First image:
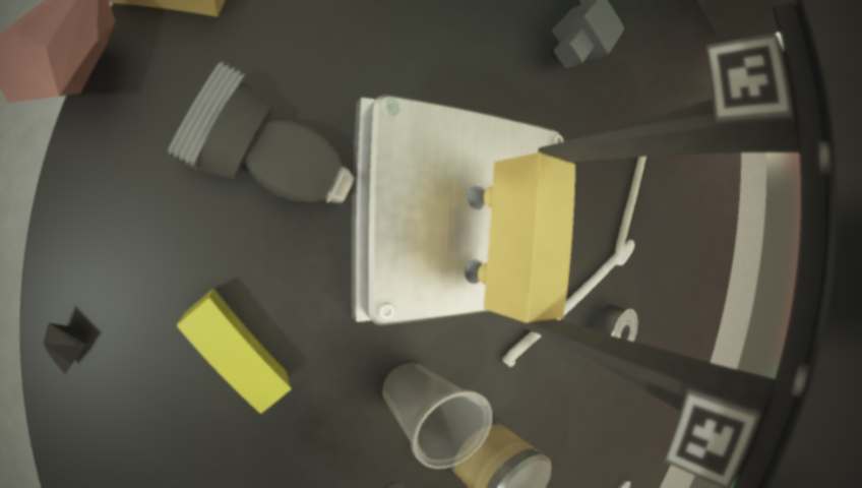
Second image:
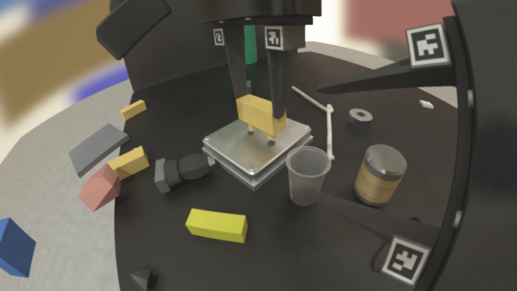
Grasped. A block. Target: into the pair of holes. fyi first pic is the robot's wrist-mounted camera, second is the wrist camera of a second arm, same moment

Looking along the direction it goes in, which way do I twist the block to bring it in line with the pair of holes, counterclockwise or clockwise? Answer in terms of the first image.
Twist it 4° counterclockwise.
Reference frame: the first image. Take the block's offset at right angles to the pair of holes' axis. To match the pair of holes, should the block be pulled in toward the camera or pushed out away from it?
Pulled in
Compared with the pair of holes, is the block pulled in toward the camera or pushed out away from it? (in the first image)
Pushed out
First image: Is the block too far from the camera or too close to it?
Too far from the camera, by 2.7 mm.
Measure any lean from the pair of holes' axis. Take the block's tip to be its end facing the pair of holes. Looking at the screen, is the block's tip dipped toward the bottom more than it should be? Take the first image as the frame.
Yes
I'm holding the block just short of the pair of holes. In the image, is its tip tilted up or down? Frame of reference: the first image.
Down
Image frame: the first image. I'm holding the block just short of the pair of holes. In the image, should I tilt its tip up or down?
Up
